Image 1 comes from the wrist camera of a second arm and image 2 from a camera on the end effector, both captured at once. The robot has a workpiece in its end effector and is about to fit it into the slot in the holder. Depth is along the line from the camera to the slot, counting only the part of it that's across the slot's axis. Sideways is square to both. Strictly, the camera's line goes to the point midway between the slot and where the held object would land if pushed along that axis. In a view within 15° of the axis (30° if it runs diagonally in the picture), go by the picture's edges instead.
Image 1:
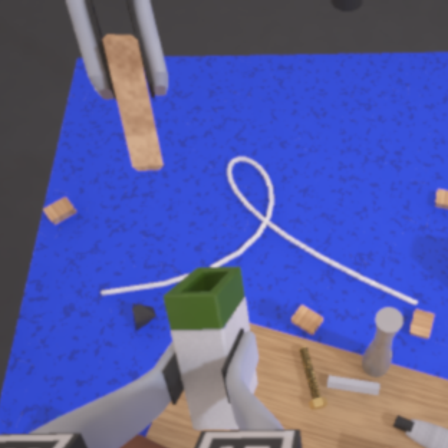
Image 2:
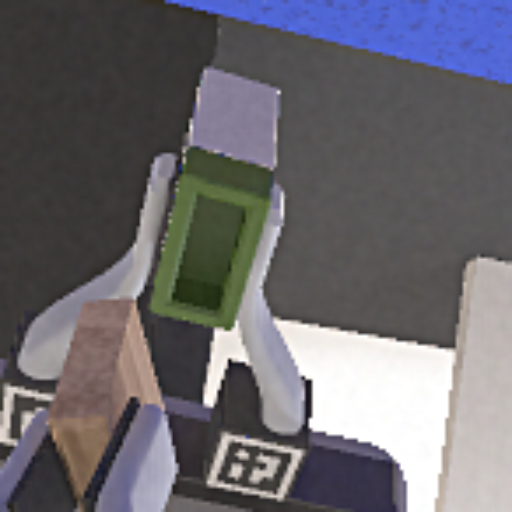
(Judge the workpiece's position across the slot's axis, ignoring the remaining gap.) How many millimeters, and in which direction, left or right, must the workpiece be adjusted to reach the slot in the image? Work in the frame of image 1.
7.4 mm, right
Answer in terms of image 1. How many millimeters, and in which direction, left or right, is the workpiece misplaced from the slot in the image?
7.4 mm, left
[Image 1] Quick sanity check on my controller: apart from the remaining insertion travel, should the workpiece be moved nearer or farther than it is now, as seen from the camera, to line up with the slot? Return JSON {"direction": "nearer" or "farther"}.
{"direction": "nearer"}
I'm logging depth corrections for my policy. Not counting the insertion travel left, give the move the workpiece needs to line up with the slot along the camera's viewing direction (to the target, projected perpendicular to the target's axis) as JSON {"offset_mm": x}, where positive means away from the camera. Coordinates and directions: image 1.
{"offset_mm": -3.0}
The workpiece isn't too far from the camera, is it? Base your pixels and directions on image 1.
Yes, it is.
